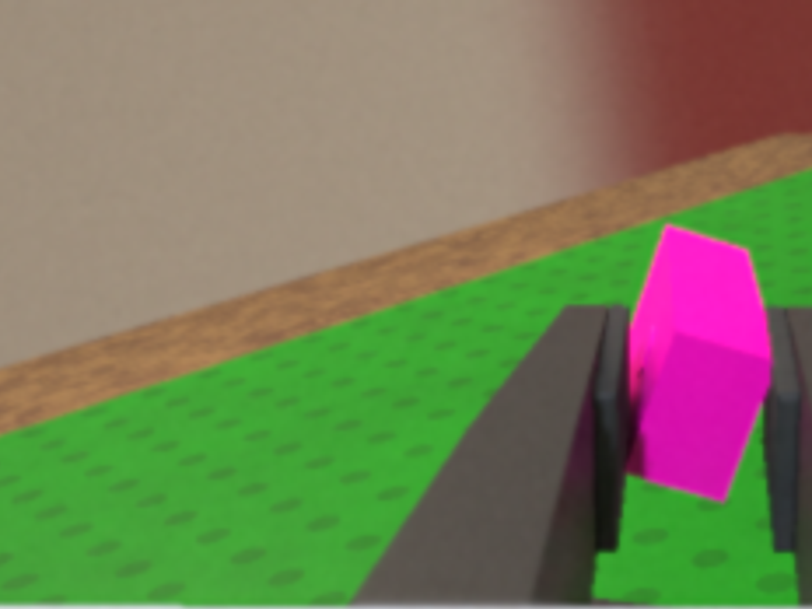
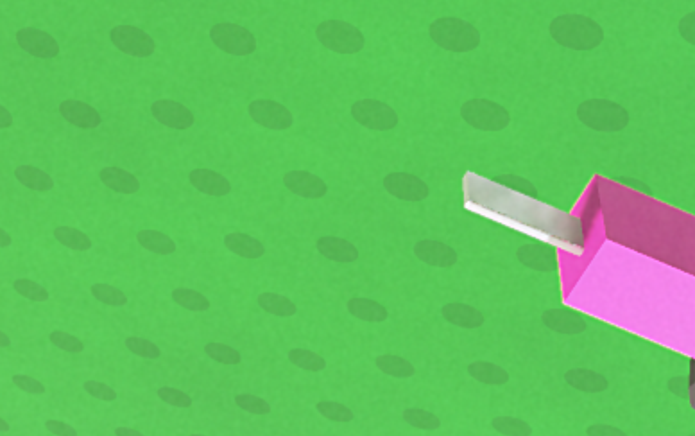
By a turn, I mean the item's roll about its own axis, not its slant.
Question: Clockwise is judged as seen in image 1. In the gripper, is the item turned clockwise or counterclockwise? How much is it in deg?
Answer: 18° clockwise
